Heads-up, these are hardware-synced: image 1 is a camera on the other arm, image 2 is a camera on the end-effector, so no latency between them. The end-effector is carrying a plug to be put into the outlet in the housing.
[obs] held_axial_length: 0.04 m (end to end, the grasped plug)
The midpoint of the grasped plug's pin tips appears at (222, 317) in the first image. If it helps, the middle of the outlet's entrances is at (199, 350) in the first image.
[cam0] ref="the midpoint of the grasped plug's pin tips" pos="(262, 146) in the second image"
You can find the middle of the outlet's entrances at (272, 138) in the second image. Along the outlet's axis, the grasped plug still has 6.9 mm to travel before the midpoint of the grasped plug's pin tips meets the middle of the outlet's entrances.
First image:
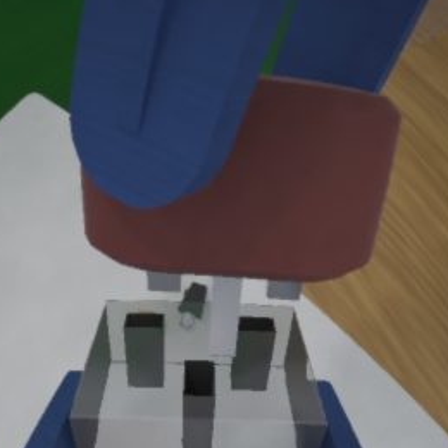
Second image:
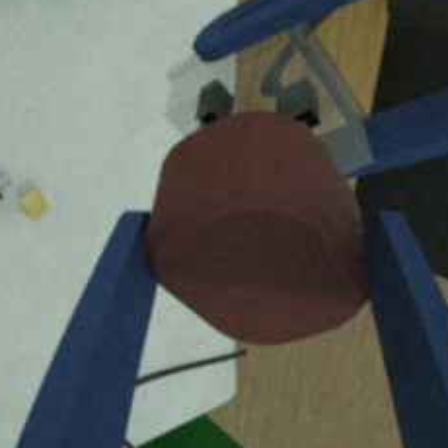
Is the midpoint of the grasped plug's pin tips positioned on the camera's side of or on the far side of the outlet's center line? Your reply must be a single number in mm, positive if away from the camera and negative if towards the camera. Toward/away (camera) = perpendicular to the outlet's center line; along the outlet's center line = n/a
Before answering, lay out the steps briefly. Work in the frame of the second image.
The second image: leading end at (262, 146), outlet at (272, 138)
The first image: leading end at (222, 317), outlet at (199, 350)
Let g be the gap along the axis, d the offset away from the second image's camera, and s the offset to the right in the second image
s ≈ -2.3 mm
In the second image it looks 1.8 mm out along the axis: 0.6 g + 0.8 d + 0.01 s = 1.8
In the first image it looks 3.7 mm across the axis (right is positive): -0.85 d - 0.52 s = 3.7
Solving: g = 7.0 mm, d = -2.9 mm
Answer: -2.9

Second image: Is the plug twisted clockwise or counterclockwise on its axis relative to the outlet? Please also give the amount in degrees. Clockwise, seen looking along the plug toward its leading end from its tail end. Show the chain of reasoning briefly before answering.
Across its leading end, its midline runs from (220, 166) to (307, 126)
Matched to the outlet, that would run from (221, 168) to (306, 124)
So it's rolled about 3° clockwise
Answer: clockwise, 3°

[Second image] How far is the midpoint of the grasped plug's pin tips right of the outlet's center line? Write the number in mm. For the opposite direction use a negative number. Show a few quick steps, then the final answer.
Leading end at (262, 146), outlet at (272, 138)
Gap along the axis ≈ 6.9 mm
Pushed straight in, it lands at (262, 129)
Its miss has a component of 9.6 px left
Scale that way ≈ 4.2 px/mm
Offset = 9.6 / 4.2 = 2.3 mm
Answer: -2.3
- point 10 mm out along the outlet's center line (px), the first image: (202, 302)
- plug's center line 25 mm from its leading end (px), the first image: (233, 174)
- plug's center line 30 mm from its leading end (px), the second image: (262, 246)
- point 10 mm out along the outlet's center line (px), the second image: (273, 165)
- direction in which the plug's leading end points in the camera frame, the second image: [-0.02, -0.76, 0.65]
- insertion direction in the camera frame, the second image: [-0.03, -0.76, 0.65]
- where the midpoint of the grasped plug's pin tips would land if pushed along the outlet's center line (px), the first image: (220, 349)

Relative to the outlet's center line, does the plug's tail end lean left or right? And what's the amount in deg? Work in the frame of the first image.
0°
